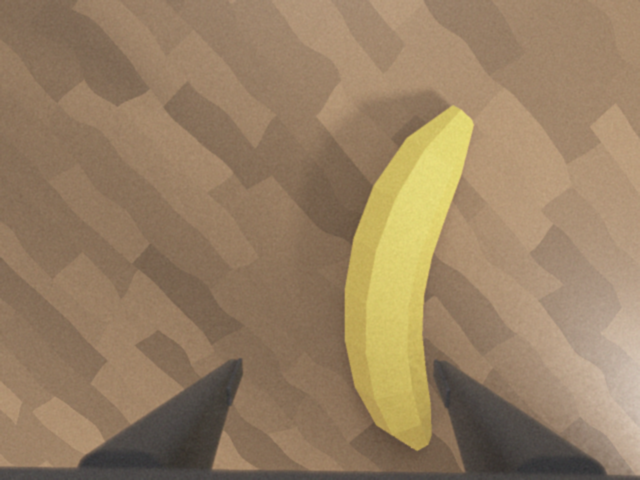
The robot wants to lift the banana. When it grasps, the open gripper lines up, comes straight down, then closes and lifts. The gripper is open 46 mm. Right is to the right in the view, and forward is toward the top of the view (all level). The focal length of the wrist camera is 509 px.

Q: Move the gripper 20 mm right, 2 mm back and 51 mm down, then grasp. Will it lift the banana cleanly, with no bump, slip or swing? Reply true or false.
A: false
